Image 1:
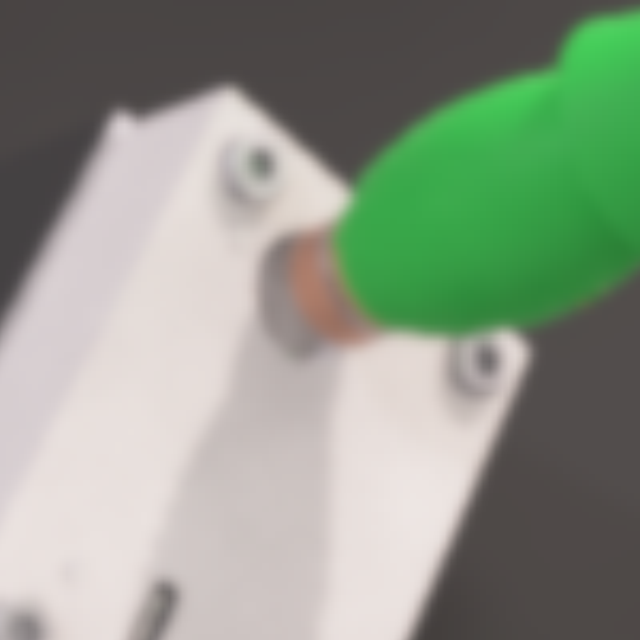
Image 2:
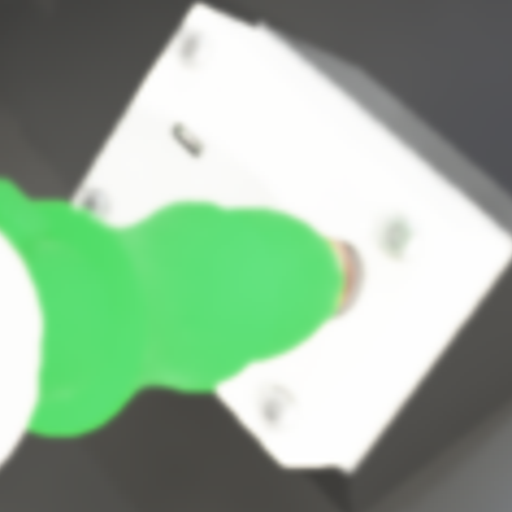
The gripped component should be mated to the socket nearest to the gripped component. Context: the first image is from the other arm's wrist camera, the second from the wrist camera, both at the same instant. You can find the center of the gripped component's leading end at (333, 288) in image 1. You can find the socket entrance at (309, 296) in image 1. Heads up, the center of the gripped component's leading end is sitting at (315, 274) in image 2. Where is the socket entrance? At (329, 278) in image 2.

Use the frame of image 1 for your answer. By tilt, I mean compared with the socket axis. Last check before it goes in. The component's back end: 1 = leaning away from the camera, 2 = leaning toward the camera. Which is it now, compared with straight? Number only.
1
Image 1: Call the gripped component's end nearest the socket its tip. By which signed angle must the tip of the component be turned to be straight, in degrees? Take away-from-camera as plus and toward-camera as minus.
+11.4°
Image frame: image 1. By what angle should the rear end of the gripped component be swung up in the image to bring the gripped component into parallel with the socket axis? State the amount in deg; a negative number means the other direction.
-7.9
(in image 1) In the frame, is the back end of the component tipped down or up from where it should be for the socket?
up
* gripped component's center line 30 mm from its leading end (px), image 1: (597, 168)
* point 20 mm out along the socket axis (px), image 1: (455, 258)
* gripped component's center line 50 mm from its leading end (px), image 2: (122, 306)
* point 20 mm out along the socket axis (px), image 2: (245, 262)
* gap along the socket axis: 3.7 mm
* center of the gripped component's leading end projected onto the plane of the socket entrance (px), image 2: (330, 277)
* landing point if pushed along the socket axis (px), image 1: (308, 295)
